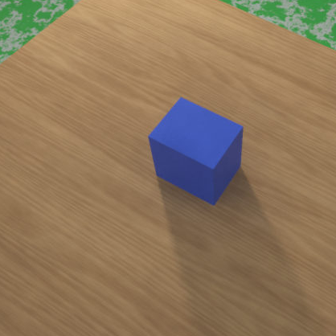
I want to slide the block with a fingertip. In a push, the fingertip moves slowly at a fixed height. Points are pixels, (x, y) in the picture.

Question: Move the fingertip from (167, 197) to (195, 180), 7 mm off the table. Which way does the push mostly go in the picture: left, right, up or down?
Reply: right

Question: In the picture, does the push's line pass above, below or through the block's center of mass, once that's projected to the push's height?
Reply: Below it

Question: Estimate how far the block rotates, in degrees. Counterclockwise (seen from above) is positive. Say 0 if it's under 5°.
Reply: 18
